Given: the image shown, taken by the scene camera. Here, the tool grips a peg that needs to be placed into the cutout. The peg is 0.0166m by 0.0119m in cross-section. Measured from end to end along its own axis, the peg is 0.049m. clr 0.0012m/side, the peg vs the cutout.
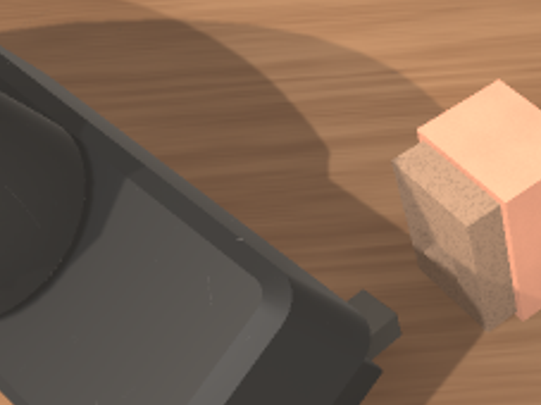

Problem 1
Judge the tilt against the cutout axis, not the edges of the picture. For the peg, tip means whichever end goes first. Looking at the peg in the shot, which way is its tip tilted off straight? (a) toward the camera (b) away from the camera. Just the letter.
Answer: b
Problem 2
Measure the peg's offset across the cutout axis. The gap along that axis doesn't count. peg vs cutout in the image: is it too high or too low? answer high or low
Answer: low
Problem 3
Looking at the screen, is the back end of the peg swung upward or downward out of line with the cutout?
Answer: downward
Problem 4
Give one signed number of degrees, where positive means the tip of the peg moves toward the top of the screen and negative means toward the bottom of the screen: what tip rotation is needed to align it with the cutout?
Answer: -4
